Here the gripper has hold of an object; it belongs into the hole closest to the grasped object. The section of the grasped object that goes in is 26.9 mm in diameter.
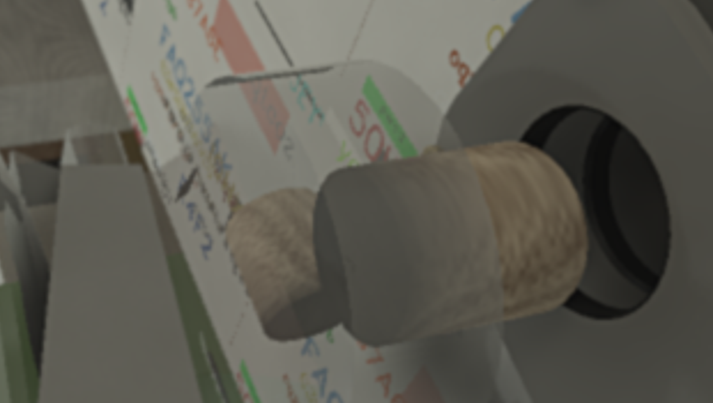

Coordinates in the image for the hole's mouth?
(581, 212)
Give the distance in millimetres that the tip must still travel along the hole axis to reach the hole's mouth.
3.5 mm
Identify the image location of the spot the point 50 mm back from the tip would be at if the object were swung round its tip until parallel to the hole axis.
(230, 280)
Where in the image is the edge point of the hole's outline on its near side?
(661, 197)
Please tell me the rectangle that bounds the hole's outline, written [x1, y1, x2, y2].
[511, 110, 665, 314]
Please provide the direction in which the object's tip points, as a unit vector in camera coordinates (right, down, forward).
[0.96, -0.15, 0.25]
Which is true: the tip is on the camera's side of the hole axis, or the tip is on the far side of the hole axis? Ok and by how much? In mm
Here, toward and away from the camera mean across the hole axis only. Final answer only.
far side, 8.2 mm
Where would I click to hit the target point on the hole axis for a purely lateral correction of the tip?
(561, 216)
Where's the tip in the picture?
(526, 225)
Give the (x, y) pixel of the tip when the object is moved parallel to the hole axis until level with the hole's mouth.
(544, 222)
